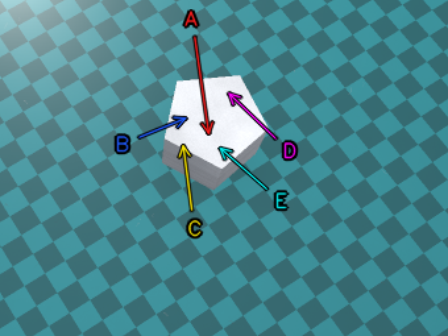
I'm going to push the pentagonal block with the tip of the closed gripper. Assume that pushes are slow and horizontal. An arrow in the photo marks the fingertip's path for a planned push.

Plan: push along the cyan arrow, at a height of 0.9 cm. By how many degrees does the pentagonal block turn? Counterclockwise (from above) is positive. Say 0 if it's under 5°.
0
